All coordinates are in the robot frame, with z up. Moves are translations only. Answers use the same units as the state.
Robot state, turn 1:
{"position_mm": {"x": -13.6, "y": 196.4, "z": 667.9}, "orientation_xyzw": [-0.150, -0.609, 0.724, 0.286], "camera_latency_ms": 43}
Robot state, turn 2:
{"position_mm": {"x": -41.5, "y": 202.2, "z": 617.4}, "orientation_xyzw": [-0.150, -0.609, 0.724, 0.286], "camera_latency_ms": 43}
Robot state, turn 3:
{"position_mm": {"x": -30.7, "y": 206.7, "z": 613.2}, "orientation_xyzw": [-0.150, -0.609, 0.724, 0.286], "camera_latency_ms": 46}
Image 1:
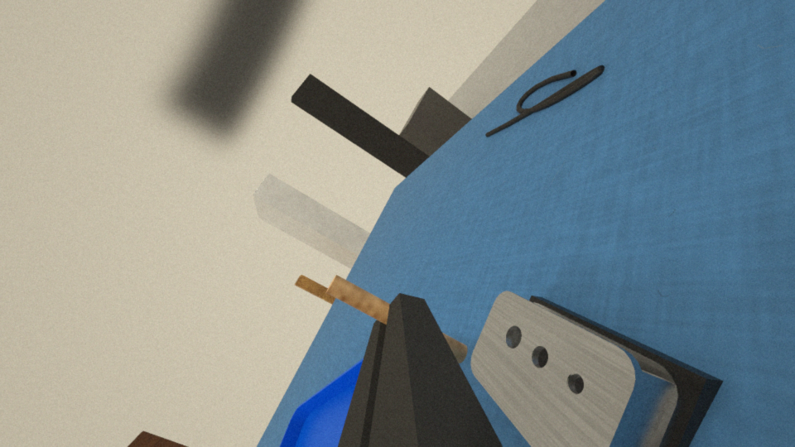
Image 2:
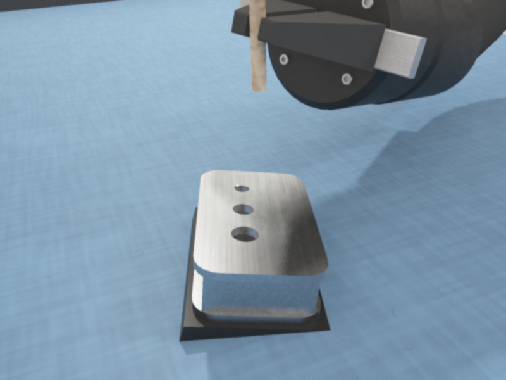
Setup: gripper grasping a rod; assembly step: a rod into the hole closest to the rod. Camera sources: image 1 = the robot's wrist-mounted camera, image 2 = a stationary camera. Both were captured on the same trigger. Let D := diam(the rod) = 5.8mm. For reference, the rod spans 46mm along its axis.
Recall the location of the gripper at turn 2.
{"x": -41.5, "y": 202.2, "z": 617.4}
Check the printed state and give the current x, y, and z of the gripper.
{"x": -30.7, "y": 206.7, "z": 613.2}
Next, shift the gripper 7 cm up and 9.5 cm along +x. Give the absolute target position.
{"x": 64.3, "y": 206.7, "z": 683.2}
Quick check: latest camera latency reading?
46 ms
